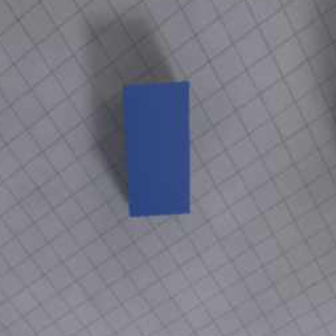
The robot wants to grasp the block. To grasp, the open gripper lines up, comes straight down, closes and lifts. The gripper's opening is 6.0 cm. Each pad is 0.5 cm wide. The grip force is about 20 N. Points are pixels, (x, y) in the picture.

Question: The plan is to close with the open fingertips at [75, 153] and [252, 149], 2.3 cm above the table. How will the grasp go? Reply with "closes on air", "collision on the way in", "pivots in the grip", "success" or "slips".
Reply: success
